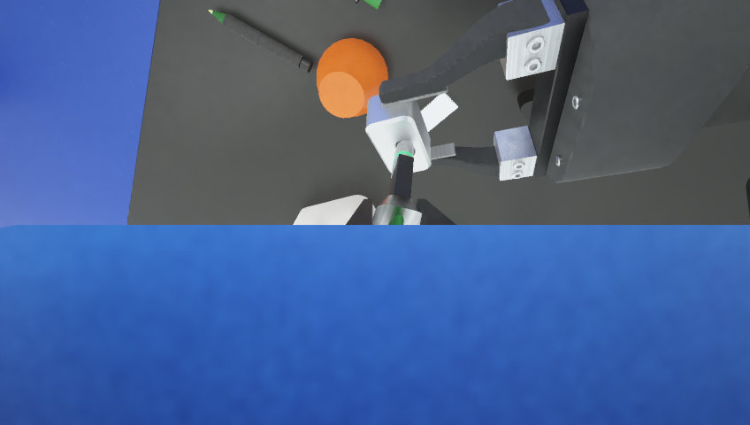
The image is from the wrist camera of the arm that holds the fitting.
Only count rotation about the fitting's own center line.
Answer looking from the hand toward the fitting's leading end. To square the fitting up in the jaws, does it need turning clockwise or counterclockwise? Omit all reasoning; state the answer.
counterclockwise
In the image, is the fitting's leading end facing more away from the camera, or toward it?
away
